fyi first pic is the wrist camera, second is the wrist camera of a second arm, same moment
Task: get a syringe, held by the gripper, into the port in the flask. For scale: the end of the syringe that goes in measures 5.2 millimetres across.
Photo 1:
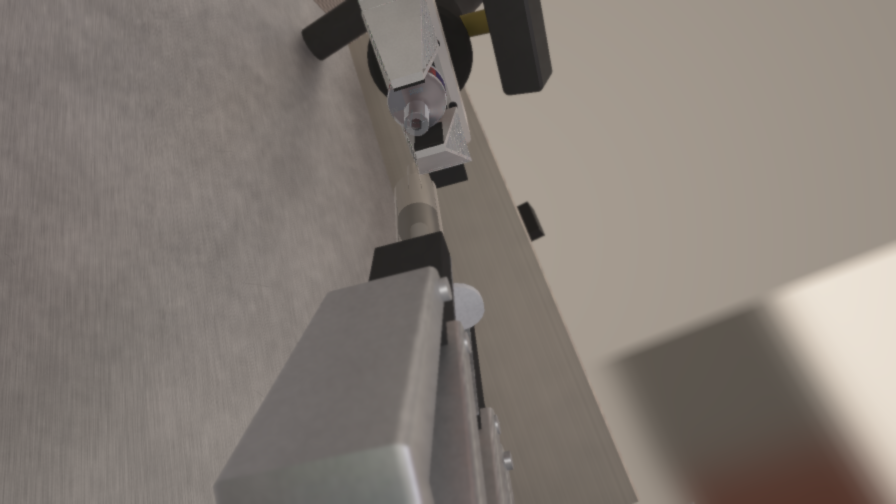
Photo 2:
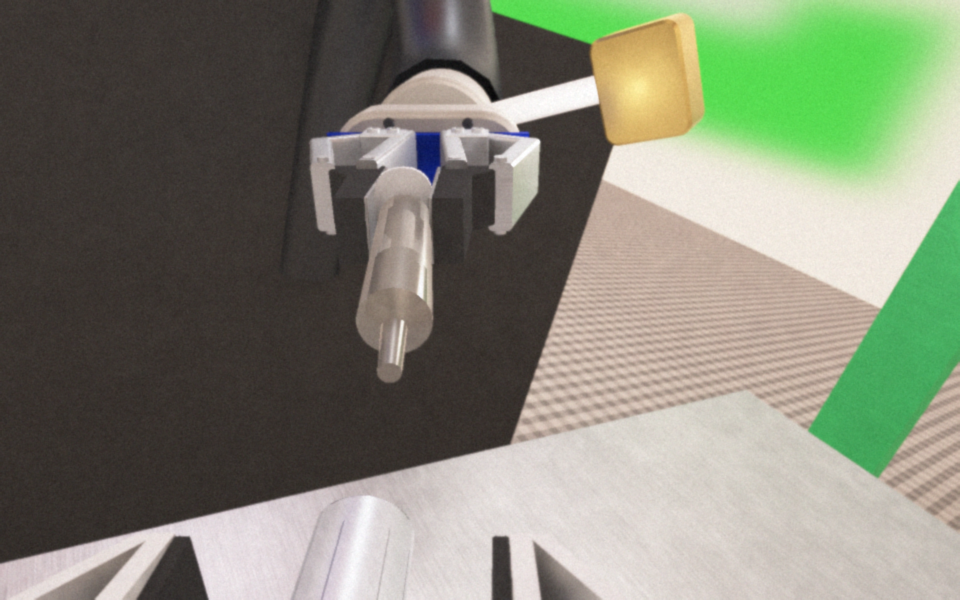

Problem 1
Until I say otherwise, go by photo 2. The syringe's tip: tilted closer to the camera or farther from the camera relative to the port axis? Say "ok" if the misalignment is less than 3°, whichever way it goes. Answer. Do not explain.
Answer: ok

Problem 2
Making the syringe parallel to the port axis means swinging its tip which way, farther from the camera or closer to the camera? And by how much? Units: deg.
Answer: Closer, 1.1°

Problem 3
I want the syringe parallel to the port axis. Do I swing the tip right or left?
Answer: Left

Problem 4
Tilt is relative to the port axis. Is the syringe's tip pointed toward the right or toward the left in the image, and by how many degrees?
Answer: Toward the right, 5.3°

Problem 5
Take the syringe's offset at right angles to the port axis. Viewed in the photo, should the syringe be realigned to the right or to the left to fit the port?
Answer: Right

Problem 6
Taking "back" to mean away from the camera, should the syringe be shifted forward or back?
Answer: forward

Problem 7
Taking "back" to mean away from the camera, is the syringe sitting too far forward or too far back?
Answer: too far back
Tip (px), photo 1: [412, 167]
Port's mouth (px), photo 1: [416, 124]
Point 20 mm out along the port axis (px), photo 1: [415, 143]
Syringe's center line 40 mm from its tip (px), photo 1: [419, 228]
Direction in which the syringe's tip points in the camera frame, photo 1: [-0.10, -0.61, 0.79]
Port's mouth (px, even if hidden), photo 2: [365, 530]
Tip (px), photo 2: [389, 372]
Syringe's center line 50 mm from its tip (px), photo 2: [401, 257]
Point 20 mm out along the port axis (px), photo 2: [390, 421]
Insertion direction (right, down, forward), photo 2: [0.00, 0.42, -0.91]
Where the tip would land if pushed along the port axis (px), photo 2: [344, 542]
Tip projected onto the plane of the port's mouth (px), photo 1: [414, 131]
